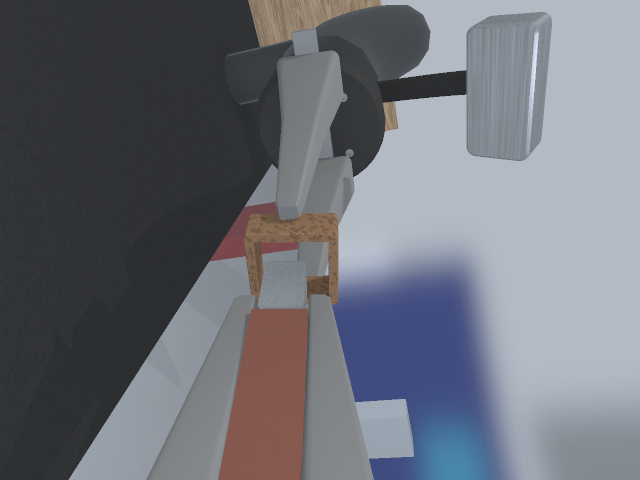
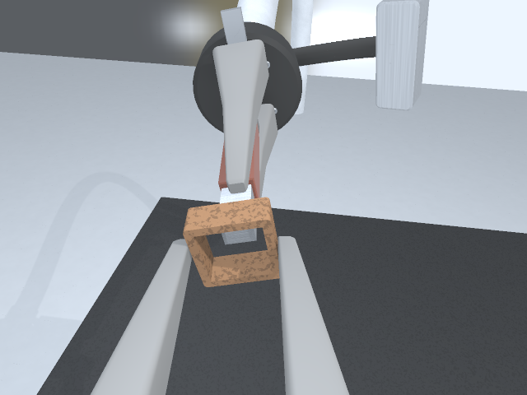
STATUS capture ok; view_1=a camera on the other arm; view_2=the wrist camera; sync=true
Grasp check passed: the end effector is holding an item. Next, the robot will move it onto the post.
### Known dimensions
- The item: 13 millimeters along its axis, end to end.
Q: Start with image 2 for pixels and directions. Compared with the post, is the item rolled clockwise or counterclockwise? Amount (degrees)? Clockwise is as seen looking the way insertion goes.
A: 0.0 degrees

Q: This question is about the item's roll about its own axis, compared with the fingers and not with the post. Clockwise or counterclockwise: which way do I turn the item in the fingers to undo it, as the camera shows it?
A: clockwise

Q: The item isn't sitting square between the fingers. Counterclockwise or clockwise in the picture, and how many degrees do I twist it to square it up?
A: Clockwise, 7.5°

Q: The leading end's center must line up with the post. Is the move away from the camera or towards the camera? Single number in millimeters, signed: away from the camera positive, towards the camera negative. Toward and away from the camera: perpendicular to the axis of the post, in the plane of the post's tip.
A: 1.9

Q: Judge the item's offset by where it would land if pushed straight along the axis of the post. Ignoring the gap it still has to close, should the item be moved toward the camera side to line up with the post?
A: No
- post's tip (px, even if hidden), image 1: [287, 273]
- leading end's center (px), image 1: [293, 271]
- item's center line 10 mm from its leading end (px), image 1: [294, 254]
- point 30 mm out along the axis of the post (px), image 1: [292, 226]
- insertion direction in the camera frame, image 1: [0.00, 0.56, -0.83]
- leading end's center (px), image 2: [236, 232]
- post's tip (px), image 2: [237, 234]
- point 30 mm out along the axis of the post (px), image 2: [233, 296]
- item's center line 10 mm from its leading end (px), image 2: [235, 250]
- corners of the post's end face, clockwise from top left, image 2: [223, 227], [246, 224], [250, 241], [228, 244]
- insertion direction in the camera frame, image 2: [-0.02, -0.61, 0.79]
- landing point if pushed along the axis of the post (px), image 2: [236, 231]
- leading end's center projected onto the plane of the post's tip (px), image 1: [292, 273]
